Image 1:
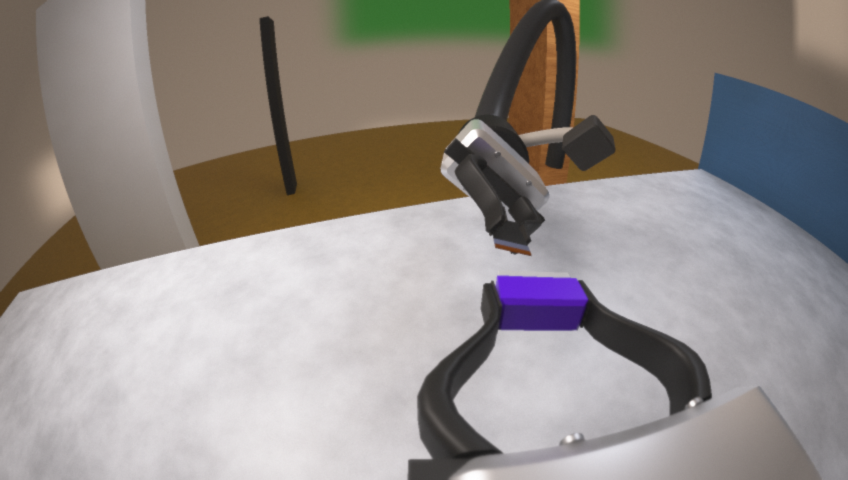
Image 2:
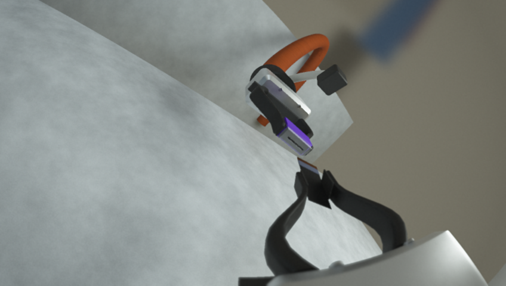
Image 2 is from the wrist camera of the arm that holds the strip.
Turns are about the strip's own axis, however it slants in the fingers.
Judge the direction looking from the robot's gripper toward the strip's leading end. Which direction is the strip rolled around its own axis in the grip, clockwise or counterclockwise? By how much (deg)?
Clockwise, 28.2°
